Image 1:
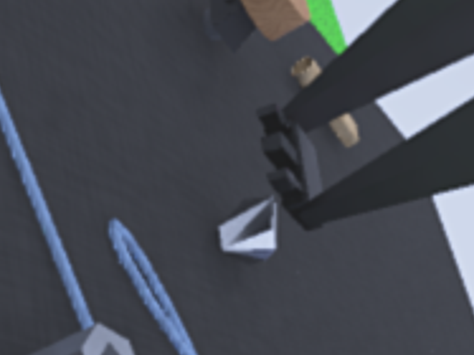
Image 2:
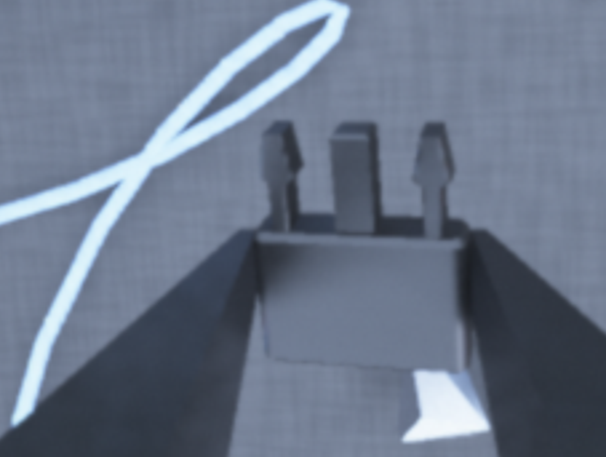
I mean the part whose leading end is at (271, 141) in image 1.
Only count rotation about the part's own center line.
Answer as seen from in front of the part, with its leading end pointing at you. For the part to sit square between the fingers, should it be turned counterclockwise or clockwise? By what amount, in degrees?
12° counterclockwise
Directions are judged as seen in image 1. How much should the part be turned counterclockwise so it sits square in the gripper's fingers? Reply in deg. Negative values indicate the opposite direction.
12
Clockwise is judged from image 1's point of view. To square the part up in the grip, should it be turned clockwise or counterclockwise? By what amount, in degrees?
12° counterclockwise
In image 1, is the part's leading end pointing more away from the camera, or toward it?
Toward
